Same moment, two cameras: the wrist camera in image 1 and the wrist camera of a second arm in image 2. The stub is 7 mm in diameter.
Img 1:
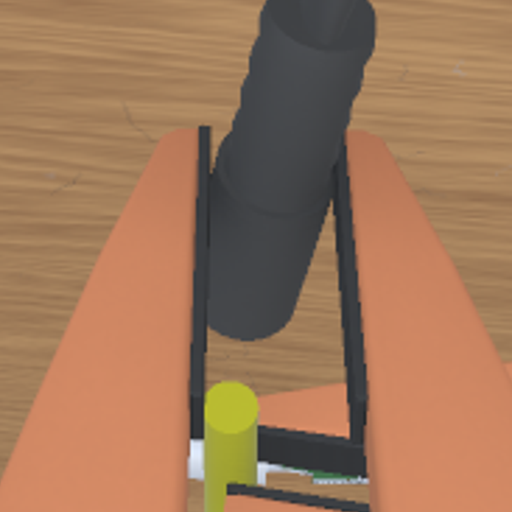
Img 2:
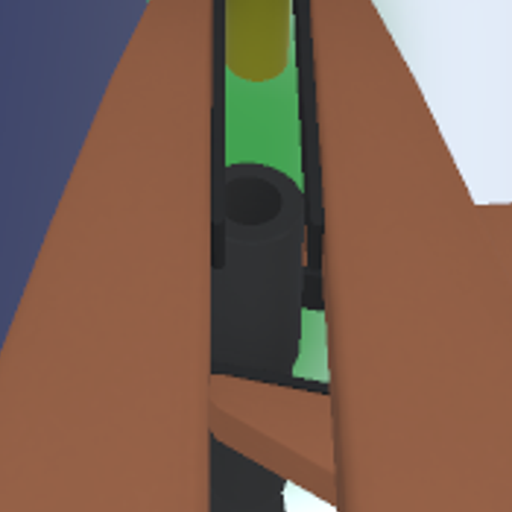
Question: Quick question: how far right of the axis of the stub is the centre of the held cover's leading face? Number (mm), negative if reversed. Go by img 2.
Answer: 0
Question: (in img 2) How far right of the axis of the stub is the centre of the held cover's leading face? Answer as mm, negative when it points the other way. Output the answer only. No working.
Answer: 0
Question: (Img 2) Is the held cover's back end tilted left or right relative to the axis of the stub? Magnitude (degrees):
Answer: 1 deg right
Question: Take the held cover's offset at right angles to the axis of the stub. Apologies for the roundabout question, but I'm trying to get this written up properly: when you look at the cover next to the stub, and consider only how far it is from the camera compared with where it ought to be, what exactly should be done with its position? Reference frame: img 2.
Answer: Move it farther from the camera
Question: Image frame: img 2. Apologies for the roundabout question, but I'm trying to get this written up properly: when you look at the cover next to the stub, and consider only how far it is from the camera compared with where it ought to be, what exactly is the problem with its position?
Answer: It's too close to the camera
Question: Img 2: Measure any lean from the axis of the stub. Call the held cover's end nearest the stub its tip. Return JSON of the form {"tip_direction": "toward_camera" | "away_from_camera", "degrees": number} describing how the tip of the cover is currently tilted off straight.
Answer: {"tip_direction": "away_from_camera", "degrees": 10}
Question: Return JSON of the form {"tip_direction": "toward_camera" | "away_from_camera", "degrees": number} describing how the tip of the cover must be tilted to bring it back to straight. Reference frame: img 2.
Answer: {"tip_direction": "toward_camera", "degrees": 10}
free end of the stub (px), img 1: [230, 407]
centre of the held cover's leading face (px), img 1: [240, 291]
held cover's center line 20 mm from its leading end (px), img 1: [273, 179]
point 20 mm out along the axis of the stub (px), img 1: [230, 307]
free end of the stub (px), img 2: [256, 55]
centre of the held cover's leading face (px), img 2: [249, 200]
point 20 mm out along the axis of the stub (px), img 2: [252, 176]
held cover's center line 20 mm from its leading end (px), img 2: [248, 329]
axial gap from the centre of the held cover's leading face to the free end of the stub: 23 mm
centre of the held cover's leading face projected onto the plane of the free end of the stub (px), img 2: [253, 64]
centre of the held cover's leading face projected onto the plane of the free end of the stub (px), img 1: [240, 406]
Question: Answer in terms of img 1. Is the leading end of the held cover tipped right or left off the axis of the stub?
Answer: left
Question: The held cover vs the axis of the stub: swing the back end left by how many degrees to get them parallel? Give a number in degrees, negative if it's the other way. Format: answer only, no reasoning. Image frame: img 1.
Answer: 10
